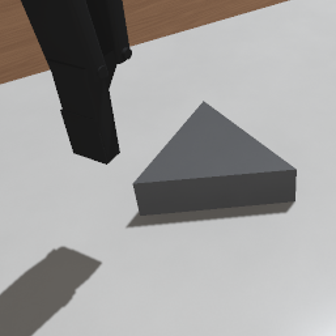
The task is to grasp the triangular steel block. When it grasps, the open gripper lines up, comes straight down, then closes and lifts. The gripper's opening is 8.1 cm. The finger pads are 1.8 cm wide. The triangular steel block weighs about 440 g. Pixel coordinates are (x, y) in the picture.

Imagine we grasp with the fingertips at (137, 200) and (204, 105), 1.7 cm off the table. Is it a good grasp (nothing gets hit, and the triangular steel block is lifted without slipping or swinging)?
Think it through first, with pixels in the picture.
Way in: clear.
The fingers overlap it by 0.5 cm from their tips.
Width at the pads: 7.2 cm
Once gripped, the pads press on it head-on.
Weight: about 440 g
Center of mass: (212, 163), 2.0 cm horizontally from the middle of where it's gripped
The pads can hold that.
Answer: Yes
